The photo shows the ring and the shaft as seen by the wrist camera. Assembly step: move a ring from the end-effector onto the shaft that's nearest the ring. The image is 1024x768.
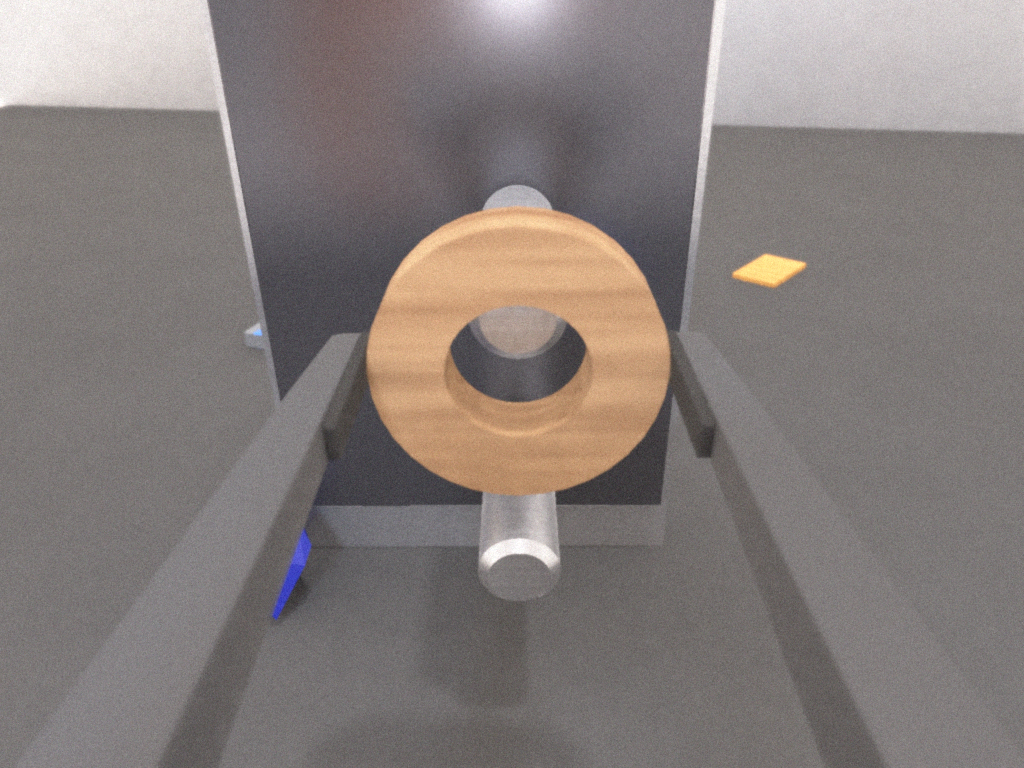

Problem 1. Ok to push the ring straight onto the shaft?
Yes. It's lined up and straight, so push it straight on.
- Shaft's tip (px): [518, 318]
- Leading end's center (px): [518, 343]
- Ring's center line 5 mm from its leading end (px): [518, 358]
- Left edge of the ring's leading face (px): [379, 344]
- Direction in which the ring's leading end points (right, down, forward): [0.00, -0.48, 0.88]
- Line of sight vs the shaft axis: 24.0°
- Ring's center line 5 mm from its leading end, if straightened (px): [518, 358]
